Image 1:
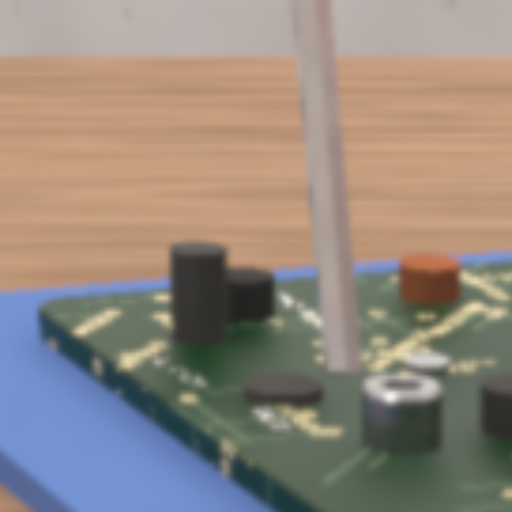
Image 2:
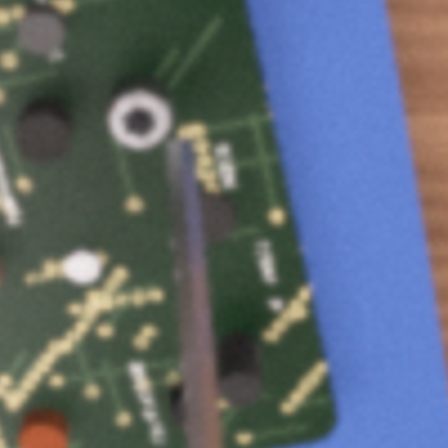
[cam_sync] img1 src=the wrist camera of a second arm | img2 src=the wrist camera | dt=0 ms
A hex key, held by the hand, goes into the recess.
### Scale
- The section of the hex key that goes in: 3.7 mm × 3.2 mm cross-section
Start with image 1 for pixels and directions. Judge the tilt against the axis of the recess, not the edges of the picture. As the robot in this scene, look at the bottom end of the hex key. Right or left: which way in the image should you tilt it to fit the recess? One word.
left
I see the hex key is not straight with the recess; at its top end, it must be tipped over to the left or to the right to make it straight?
It must be tipped to the right.
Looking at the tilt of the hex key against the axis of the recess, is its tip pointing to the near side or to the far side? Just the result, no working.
near side
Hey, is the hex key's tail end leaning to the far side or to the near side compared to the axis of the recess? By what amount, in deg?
10° to the far side
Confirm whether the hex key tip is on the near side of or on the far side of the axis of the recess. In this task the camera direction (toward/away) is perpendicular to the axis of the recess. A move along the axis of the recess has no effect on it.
far side
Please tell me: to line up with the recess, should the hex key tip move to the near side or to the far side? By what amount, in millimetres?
2.0 mm to the near side
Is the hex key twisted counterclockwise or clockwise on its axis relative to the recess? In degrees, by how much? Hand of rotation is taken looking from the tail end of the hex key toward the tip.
Can't tell exactly from this view: somewhere between 35° clockwise and 3° counterclockwise. I'd look again from closer, or from another side.
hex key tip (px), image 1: (343, 372)
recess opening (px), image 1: (401, 384)
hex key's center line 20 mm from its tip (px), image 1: (323, 144)
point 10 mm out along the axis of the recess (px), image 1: (402, 274)
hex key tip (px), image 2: (180, 146)
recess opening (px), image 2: (139, 122)
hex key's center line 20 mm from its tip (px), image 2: (190, 266)
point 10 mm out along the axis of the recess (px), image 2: (136, 165)
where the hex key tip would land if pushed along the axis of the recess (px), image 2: (180, 144)
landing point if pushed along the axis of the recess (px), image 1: (343, 377)
